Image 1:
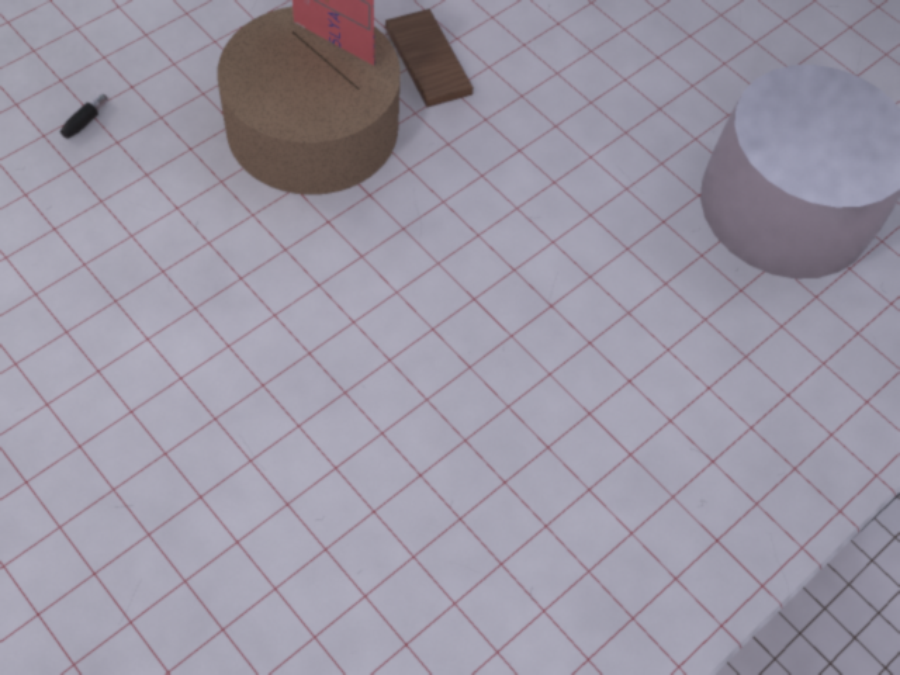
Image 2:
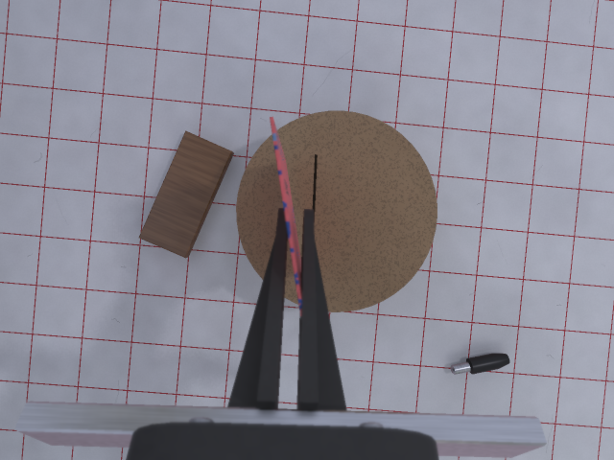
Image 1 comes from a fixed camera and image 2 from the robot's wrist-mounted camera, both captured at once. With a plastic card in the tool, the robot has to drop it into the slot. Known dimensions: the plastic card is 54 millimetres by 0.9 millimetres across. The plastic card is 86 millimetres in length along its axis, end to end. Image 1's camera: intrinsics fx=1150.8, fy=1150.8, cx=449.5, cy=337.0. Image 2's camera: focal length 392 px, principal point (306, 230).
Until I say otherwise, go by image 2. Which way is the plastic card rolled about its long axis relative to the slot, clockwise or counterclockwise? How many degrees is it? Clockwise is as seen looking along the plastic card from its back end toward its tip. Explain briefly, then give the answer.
Across its tip, its midline runs from (285, 163) to (302, 271)
Matched to the slot, that would run from (296, 163) to (291, 271)
So it's rolled about 11° counterclockwise
=> Counterclockwise, 11°
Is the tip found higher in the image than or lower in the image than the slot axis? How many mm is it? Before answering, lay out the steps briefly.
Tip at (293, 217), slot at (313, 211)
Gap along the axis ≈ 3.6 mm
Pushed straight in, it lands at (293, 217)
Its miss has a component of 6.8 px down in the image
Scale that way ≈ 2.09 px/mm
Offset = 6.8 / 2.09 = 3.3 mm
=> Lower, 3.3 mm
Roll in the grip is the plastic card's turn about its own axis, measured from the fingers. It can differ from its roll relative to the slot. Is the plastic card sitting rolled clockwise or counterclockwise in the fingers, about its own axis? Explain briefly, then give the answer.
Across its tip, its midline runs from (285, 163) to (302, 271)
Square in the fingers, that would run from (296, 163) to (291, 271)
So it's rolled about 11° counterclockwise
=> Counterclockwise
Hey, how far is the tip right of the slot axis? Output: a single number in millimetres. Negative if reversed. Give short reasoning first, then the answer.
Tip at (293, 217), slot at (313, 211)
Gap along the axis ≈ 3.6 mm
Pushed straight in, it lands at (293, 217)
Its miss has a component of 19.8 px left
Scale that way ≈ 2.09 px/mm
Offset = 19.8 / 2.09 = 9.5 mm
=> -9.5
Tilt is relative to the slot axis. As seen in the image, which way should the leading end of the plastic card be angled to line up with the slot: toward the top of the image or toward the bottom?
bottom
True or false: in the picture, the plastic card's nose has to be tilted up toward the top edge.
False
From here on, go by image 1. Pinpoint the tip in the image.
(333, 43)
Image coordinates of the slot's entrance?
(325, 60)
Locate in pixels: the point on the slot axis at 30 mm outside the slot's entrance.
(323, 19)
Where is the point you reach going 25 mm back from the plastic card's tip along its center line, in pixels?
(332, 7)
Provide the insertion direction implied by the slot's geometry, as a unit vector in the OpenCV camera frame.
[-0.06, 0.50, 0.87]
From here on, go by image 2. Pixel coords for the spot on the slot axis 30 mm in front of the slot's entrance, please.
(317, 208)
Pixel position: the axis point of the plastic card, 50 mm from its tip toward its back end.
(291, 220)
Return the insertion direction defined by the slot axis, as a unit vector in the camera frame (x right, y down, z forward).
[-0.03, -0.02, 1.00]
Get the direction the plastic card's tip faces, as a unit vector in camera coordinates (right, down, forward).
[-0.02, -0.05, 1.00]
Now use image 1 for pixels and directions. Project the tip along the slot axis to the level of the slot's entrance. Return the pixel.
(334, 48)
